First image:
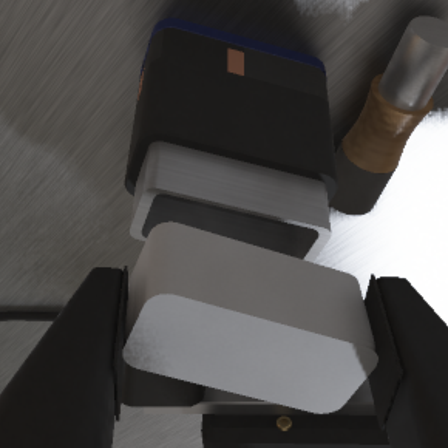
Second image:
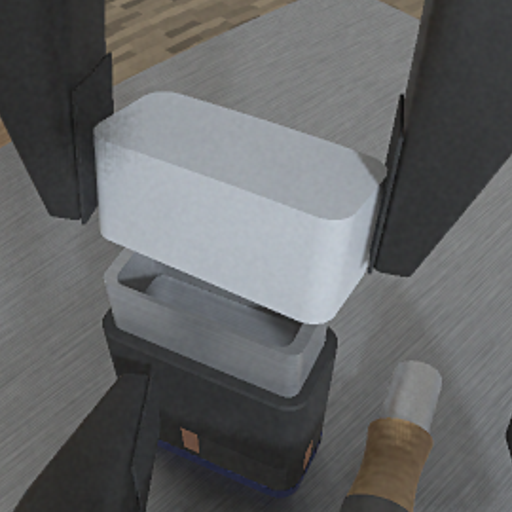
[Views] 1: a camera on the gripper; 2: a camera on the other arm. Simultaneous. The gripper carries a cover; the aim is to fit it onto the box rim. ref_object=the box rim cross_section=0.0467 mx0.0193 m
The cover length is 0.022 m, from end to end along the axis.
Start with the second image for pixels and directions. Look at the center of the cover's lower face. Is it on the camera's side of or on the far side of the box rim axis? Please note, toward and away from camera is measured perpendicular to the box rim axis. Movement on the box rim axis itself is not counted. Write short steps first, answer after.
The second image: leading end at (230, 246), box rim at (215, 285)
The first image: leading end at (244, 283), box rim at (229, 234)
Let g be the gap along the axis, d the offset away from the second image's camera, and s the offset to the right in the second image
s ≈ 3.3 mm
In the second image it looks 7.3 mm out along the axis: 0.64 g + 0.77 d - 0.01 s = 7.3
In the first image it looks 11.4 mm out along the axis: 0.76 g - 0.64 d - 0.12 s = 11.4
Solving: g = 13.8 mm, d = -2.0 mm
=> camera's side
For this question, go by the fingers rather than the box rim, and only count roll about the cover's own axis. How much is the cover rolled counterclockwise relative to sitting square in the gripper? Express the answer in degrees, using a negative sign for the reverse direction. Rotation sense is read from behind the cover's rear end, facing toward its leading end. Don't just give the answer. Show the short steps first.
Across its leading end, its midline runs from (125, 205) to (349, 295)
Square in the fingers, that would run from (106, 226) to (359, 270)
So it's rolled about 18° clockwise
=> -18
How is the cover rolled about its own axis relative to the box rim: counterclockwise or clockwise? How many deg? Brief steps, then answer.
Across its leading end, its midline runs from (125, 205) to (349, 295)
Matched to the box rim, that would run from (120, 209) to (352, 290)
So it's rolled about 4° clockwise
=> 4 deg clockwise
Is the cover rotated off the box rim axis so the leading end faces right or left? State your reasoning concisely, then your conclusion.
Leading end at (230, 246)
20 mm back along its center line: (236, 157)
If it were straight, that would be at (228, 168)
The difference has a component of 9.1 px right
At about 5.74 px/mm, that's 9.1 / 5.74 = 1.6 mm
Its rear end leans asin(1.6 / 20) = 5° that way, so its leading end points left
=> left
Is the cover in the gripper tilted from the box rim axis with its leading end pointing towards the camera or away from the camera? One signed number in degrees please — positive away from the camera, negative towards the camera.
-9
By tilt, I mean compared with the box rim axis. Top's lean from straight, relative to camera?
9° away from the camera.
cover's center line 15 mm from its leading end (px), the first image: (247, 331)
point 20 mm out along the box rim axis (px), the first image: (228, 301)
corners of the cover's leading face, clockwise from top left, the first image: (156, 215), (366, 277), (319, 342), (124, 289)
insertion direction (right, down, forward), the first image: [0.07, -0.76, 0.65]
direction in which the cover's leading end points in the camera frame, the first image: [0.03, -0.63, 0.77]
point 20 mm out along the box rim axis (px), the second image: (211, 217)
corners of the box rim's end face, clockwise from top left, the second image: (144, 222), (335, 291), (299, 360), (98, 280)
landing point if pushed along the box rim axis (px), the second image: (231, 291)
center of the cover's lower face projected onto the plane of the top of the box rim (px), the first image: (244, 237)
